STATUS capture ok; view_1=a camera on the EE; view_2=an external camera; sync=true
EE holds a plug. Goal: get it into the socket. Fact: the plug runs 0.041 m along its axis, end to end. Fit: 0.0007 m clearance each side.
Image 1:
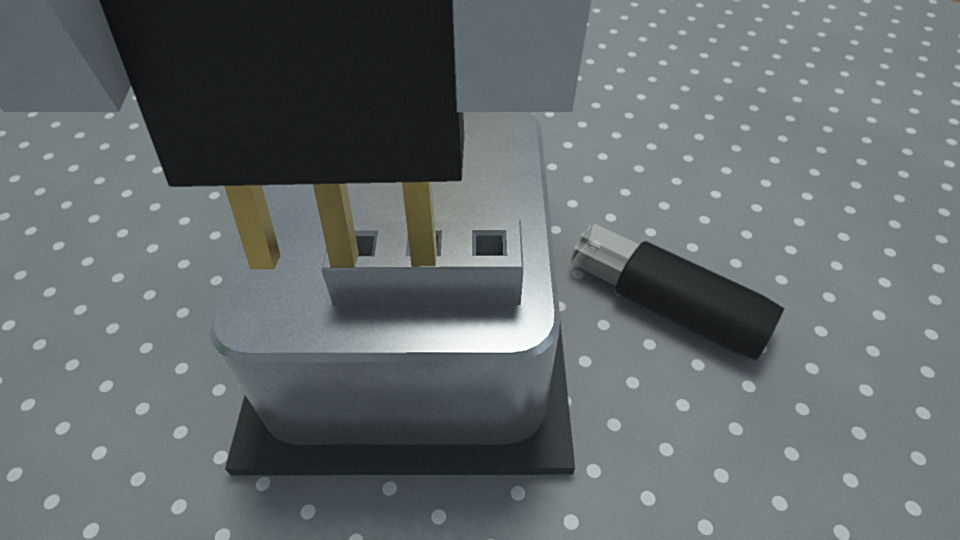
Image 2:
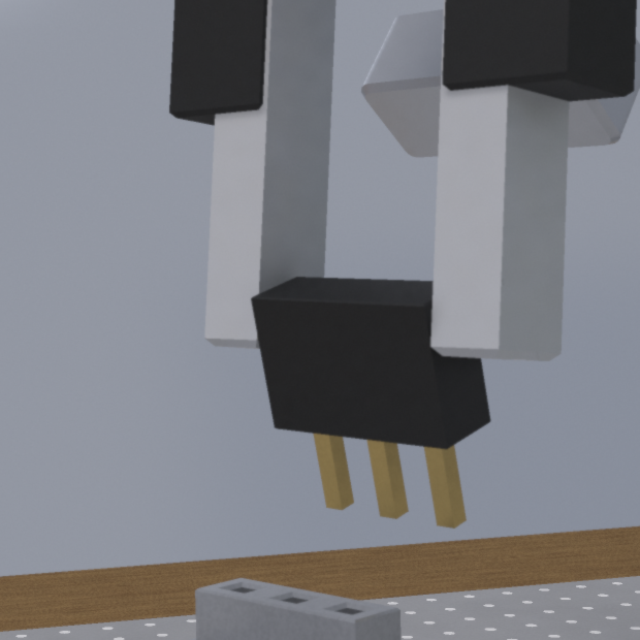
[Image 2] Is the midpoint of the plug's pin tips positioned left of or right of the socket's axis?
Right
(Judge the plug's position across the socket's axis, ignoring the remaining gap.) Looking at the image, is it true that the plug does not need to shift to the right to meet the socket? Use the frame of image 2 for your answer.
Yes
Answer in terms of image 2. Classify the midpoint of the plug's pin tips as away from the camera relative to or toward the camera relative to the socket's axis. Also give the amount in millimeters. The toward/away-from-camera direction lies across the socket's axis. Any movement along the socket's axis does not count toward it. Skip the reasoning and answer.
Away, 6 mm
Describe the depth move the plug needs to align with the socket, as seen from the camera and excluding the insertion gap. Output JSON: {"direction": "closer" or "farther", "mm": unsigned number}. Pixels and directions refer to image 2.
{"direction": "closer", "mm": 6}
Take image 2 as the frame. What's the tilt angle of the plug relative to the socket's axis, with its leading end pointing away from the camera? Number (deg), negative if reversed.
12
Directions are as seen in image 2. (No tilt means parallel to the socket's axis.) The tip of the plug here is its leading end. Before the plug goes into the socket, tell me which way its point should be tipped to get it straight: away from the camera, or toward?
Toward
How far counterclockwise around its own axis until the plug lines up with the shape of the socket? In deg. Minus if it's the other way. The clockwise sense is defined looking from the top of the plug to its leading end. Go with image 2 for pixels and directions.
0
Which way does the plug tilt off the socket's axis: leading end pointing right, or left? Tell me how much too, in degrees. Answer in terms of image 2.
Right, 8°
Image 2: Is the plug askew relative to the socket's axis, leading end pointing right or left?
Right
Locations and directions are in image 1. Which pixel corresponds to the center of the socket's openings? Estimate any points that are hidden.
[424, 243]
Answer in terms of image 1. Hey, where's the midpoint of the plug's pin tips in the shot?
[344, 260]
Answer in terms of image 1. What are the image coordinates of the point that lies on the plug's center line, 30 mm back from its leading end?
[305, 59]
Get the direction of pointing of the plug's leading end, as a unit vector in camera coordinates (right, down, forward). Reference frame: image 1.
[0.02, 0.80, 0.60]
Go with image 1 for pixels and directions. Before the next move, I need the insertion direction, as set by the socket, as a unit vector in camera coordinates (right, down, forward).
[0.01, 0.62, 0.78]
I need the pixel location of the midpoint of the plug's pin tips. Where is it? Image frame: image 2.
[394, 513]
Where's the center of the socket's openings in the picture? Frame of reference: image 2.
[294, 597]
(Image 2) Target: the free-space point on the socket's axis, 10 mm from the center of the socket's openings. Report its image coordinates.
[293, 540]
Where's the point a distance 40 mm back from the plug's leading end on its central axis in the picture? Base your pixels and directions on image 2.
[357, 295]
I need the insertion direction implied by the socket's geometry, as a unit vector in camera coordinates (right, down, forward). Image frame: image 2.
[0.02, 1.00, 0.01]
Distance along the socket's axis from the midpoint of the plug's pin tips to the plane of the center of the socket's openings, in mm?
14 mm
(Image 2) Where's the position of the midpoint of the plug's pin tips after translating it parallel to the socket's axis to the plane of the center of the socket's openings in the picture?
[396, 590]
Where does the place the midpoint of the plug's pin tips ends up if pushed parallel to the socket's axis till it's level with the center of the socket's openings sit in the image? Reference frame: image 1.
[359, 312]
